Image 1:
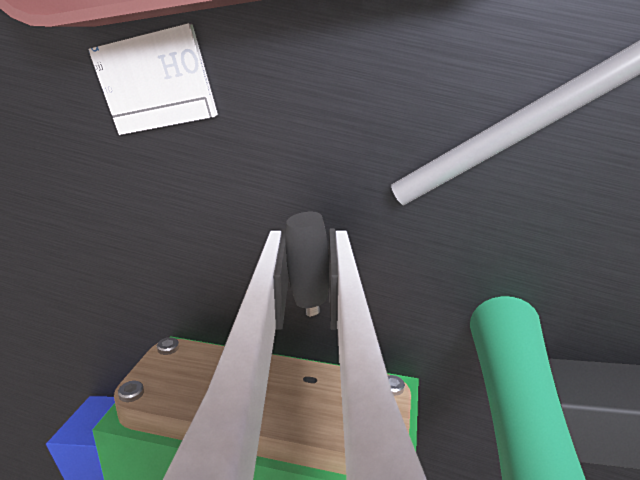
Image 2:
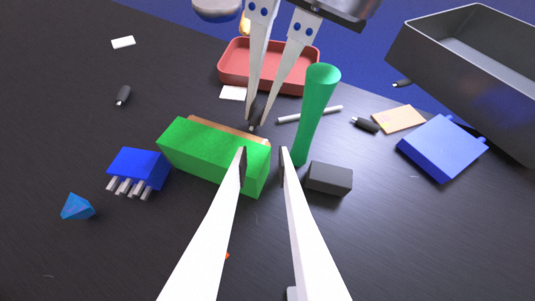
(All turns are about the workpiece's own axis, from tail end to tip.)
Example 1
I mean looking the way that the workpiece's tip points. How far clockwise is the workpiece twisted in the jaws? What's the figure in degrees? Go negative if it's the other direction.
-23
